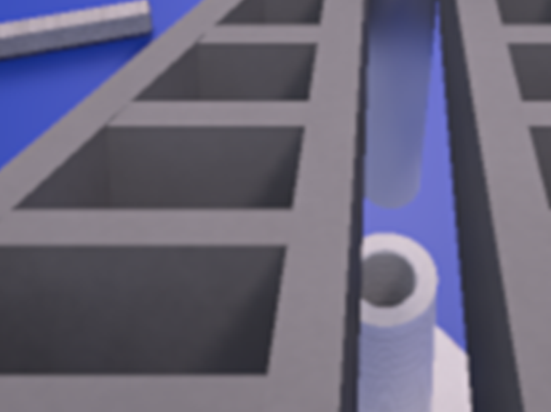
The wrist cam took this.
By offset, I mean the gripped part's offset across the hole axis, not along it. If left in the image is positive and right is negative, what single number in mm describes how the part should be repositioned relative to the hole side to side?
+0.7 mm

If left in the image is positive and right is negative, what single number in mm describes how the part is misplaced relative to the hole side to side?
-0.7 mm

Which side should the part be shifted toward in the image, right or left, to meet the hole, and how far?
Left, 0.7 mm

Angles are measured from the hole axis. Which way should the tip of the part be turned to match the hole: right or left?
Right

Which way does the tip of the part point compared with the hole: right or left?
Left

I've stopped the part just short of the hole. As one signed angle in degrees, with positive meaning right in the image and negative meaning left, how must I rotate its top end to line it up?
-2°

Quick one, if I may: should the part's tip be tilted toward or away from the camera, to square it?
Toward

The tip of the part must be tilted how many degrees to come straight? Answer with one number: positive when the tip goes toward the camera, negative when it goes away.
+5°

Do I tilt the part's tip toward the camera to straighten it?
Yes.

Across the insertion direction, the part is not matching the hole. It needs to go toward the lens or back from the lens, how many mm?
Toward the lens, 7.5 mm.

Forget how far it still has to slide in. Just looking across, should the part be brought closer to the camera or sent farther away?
closer
